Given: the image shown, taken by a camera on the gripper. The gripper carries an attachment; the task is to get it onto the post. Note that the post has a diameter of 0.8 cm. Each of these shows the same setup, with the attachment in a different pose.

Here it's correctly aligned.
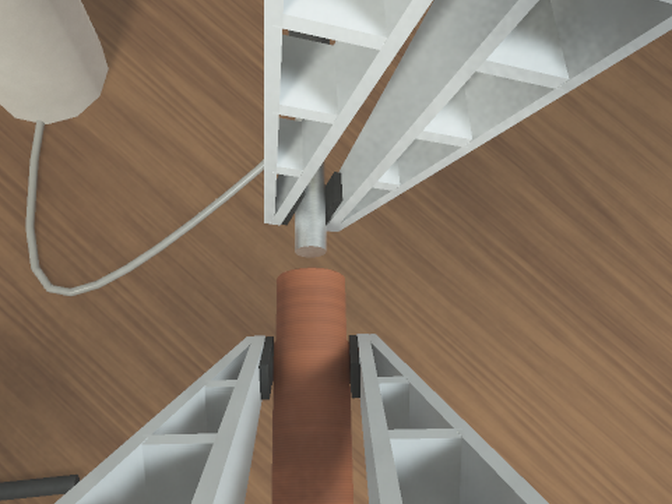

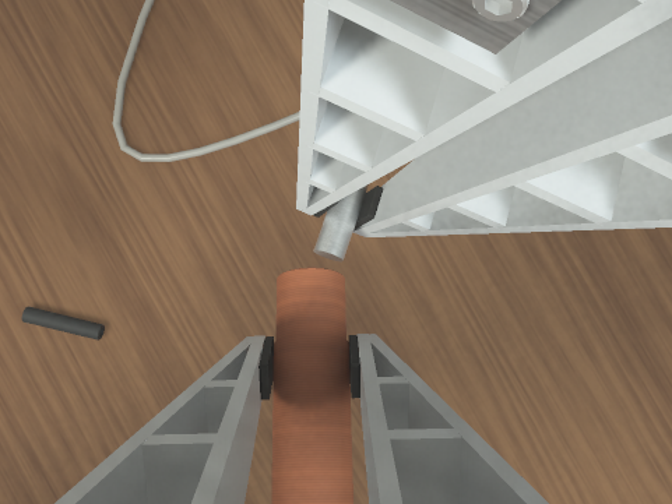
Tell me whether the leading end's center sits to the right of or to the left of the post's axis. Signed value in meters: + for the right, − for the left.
-0.0023
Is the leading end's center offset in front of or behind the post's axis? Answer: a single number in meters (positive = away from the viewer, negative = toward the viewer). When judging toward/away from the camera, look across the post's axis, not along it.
-0.0009

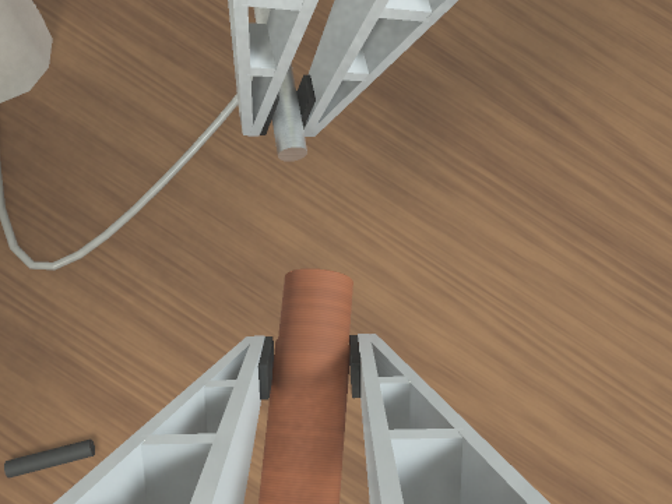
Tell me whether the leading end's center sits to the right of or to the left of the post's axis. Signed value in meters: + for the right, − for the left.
0.0013
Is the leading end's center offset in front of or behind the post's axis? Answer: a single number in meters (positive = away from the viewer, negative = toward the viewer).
-0.0008

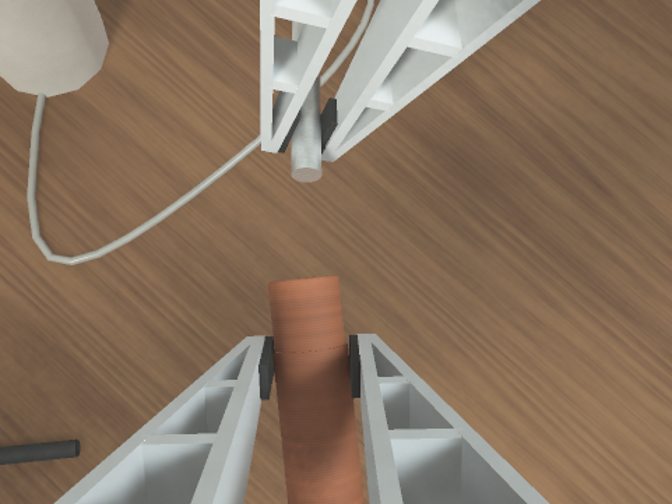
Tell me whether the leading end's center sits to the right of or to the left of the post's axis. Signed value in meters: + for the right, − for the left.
-0.0010
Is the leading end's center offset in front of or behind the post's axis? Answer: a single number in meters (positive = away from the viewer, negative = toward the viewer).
-0.0027

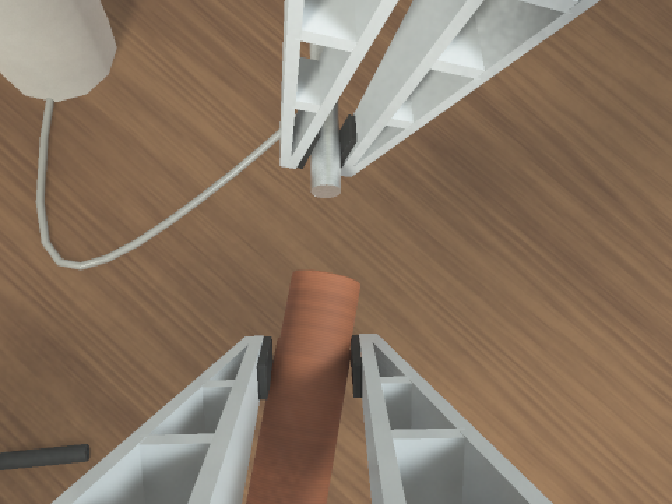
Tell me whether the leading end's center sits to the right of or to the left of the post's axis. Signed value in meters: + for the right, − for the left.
-0.0002
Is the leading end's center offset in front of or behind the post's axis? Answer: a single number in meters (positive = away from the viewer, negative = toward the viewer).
-0.0025

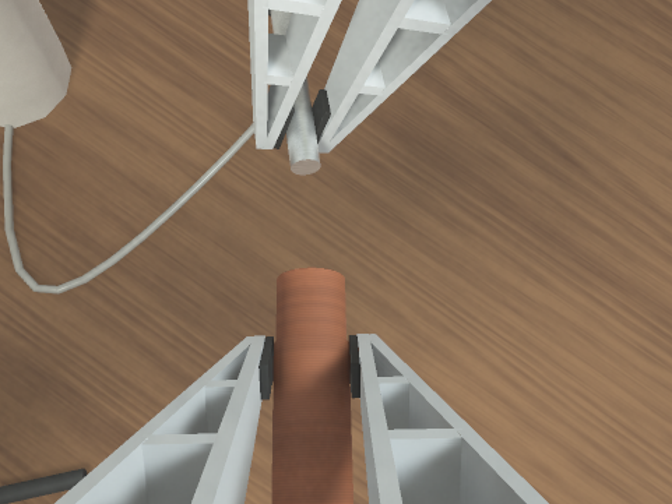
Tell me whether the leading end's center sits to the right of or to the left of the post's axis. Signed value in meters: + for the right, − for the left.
-0.0025
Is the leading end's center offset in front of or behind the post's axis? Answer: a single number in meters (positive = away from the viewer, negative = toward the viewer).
0.0025
